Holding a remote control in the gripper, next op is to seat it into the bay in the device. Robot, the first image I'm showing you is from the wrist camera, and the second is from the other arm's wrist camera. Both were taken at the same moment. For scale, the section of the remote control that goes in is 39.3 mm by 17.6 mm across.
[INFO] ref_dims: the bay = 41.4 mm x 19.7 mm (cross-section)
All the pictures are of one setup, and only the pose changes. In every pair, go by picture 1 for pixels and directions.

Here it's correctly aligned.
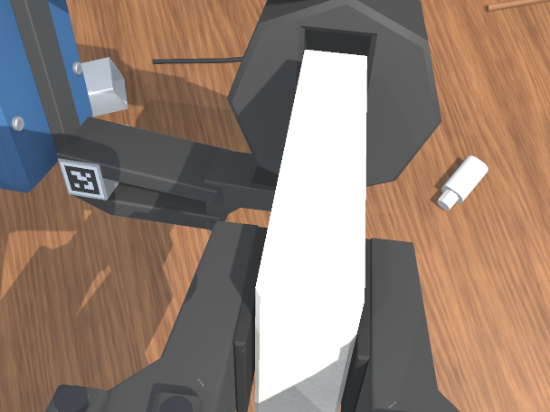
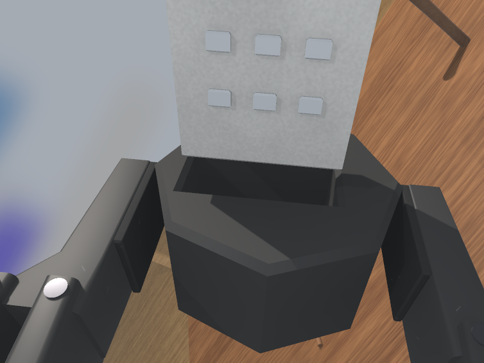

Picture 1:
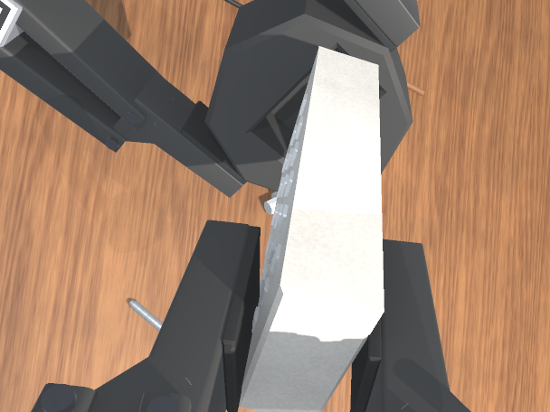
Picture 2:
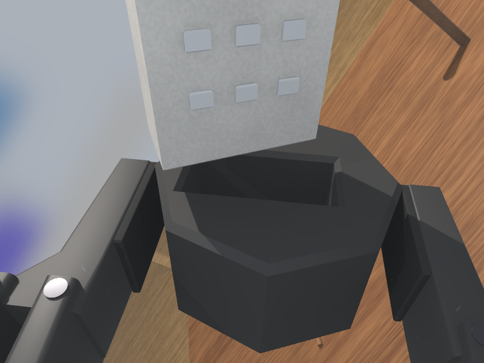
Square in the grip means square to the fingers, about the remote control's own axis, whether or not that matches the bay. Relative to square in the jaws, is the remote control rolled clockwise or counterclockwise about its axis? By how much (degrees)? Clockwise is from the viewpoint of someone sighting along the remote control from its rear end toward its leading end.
Clockwise, 12 degrees
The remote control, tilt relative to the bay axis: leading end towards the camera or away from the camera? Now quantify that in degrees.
Away, 2 degrees
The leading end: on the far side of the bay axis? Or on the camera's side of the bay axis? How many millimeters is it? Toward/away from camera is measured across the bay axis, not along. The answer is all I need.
Camera's side, 6.7 mm
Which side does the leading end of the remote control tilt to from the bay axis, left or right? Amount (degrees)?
Right, 2 degrees
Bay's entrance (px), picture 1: (312, 113)

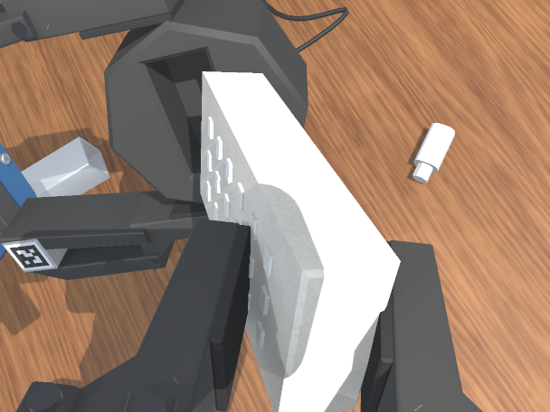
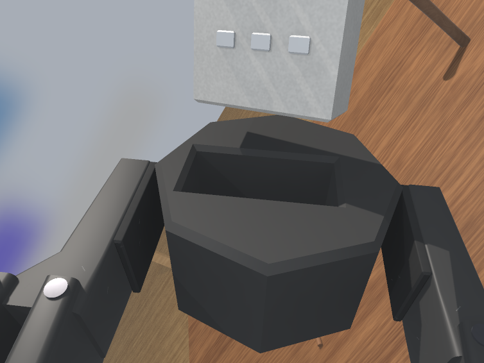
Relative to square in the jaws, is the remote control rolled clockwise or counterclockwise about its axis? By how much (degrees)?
Clockwise, 3 degrees
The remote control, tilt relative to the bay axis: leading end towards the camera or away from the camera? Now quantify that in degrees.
Away, 9 degrees
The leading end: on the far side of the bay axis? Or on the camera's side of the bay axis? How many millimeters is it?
Camera's side, 5.6 mm
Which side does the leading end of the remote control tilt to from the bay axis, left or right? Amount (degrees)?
Left, 15 degrees
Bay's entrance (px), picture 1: (197, 119)

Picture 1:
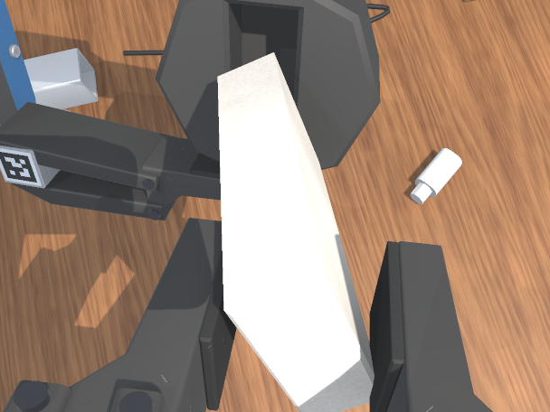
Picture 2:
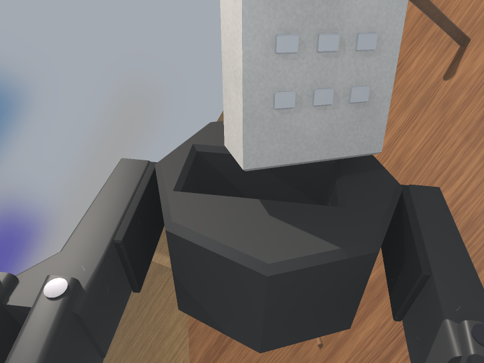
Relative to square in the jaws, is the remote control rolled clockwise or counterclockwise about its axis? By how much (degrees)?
Counterclockwise, 25 degrees
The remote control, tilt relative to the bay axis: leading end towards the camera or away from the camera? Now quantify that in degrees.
Away, 6 degrees
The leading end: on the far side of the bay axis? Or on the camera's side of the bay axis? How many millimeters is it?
Far side, 9.1 mm
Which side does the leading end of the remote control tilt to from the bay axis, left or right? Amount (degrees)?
Left, 11 degrees
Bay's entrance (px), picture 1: (261, 80)
